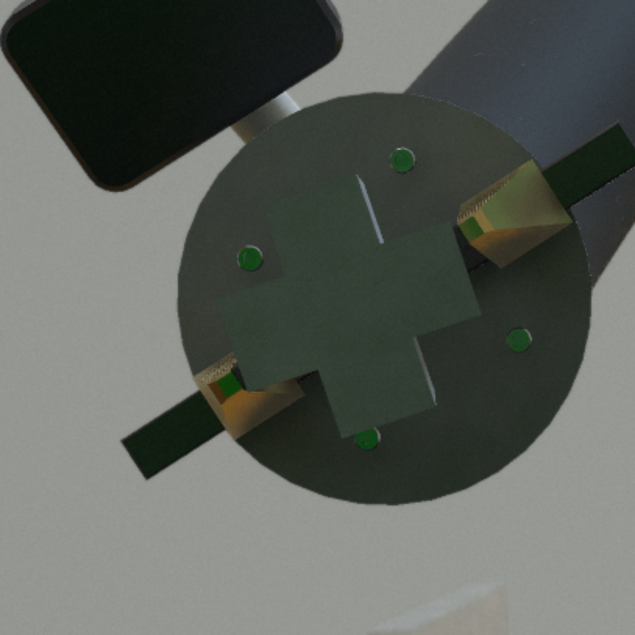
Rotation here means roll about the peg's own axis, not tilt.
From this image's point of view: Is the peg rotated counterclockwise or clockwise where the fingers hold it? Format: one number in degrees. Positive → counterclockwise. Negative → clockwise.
-14.3
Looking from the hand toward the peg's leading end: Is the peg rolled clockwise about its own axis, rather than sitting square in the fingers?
no
